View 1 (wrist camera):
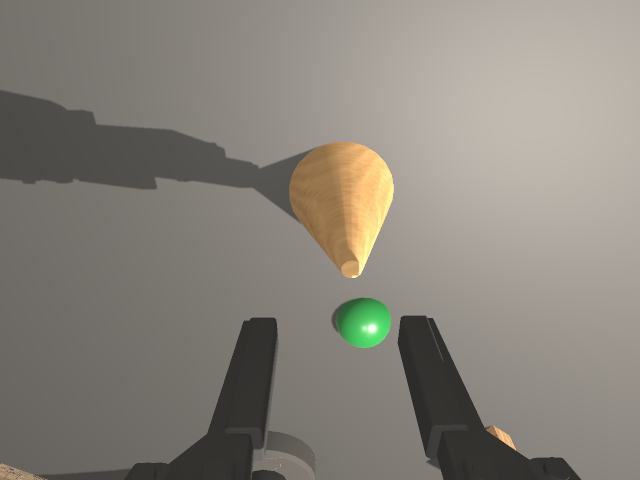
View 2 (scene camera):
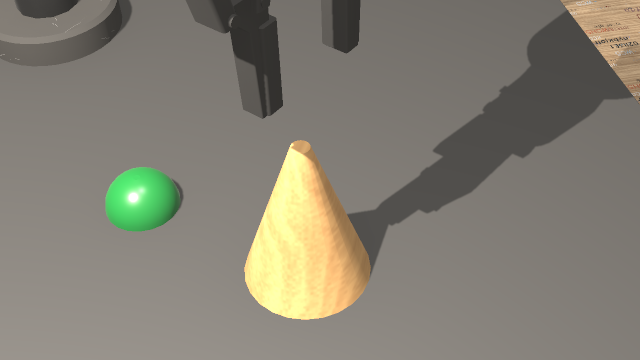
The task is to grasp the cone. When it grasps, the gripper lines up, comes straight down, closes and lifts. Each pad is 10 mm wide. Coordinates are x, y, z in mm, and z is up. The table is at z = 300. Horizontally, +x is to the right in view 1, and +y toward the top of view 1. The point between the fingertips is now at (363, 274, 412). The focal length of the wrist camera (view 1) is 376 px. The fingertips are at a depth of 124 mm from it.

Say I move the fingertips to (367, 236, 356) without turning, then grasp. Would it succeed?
No

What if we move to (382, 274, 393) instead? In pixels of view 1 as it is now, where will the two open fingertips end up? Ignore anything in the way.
(332, 296) and (439, 295)

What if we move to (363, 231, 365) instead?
(291, 330) and (372, 329)

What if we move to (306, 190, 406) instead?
(163, 461) and (251, 460)

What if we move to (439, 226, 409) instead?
(474, 415) and (574, 414)

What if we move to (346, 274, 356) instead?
(251, 245) and (338, 244)

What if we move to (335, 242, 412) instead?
(207, 396) and (314, 395)
